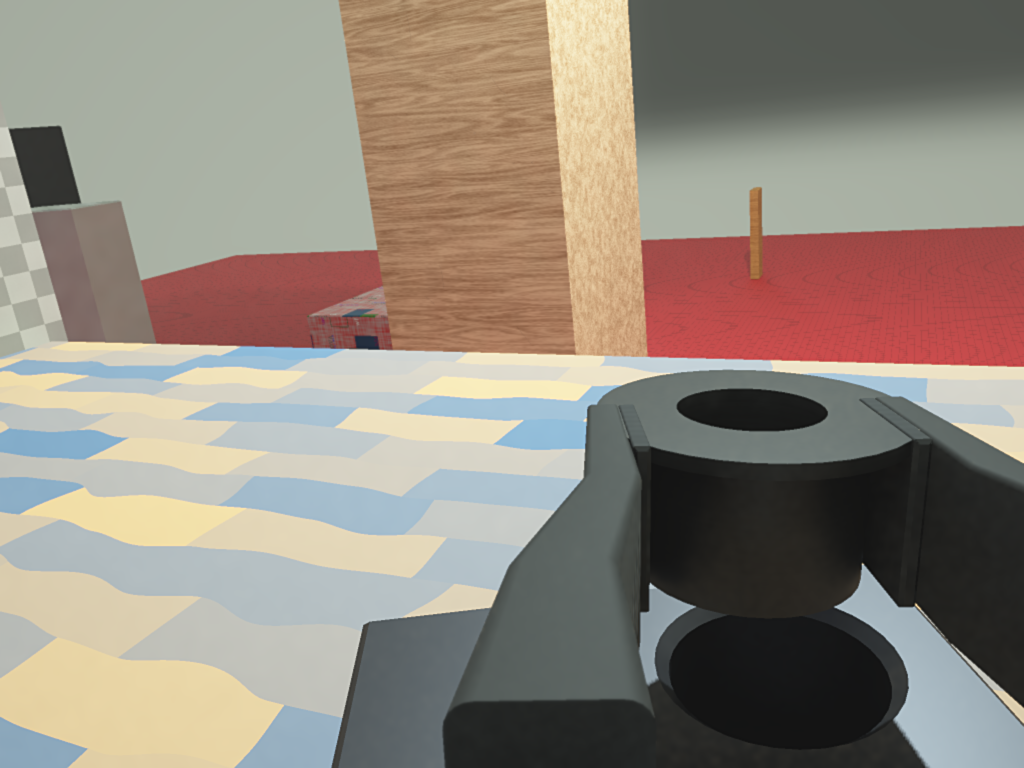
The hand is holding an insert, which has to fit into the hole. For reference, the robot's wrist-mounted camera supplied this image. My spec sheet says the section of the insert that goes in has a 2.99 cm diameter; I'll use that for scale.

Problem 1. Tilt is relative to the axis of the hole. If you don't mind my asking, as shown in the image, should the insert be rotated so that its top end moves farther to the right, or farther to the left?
Its top end should move 3° farther to the left.

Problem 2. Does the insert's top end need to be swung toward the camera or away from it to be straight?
The top end needs to be swung toward the camera.

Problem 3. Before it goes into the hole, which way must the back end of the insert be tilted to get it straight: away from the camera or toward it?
The back end must be tilted 4° toward the camera.

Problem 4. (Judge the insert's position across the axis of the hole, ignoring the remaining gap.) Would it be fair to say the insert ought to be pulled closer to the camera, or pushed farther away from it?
pushed

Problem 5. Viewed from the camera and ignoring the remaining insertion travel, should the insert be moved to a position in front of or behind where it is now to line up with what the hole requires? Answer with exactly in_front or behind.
behind

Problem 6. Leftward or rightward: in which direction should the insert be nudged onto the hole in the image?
Rightward
